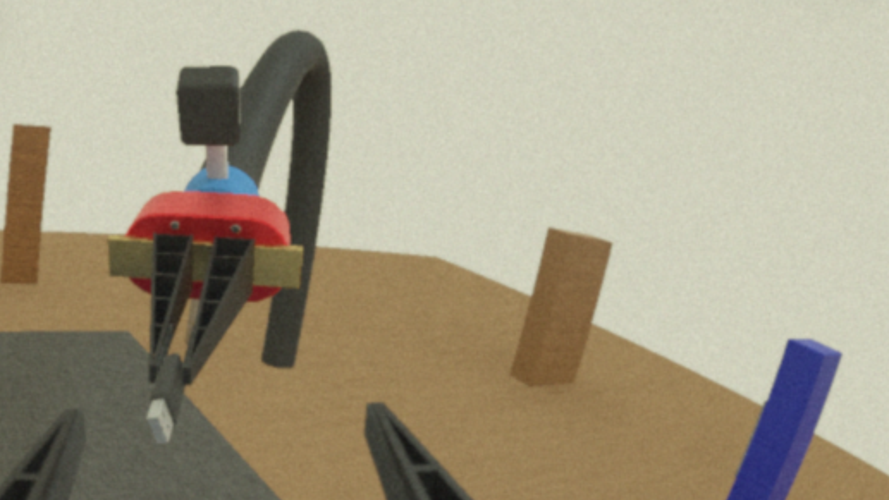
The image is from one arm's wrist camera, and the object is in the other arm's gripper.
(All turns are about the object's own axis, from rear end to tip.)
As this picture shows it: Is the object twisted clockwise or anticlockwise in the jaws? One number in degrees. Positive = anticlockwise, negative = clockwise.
18
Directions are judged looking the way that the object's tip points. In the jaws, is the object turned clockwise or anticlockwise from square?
clockwise
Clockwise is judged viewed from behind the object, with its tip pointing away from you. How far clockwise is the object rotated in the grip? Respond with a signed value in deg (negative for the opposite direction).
18
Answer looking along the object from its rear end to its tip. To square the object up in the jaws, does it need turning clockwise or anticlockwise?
anticlockwise
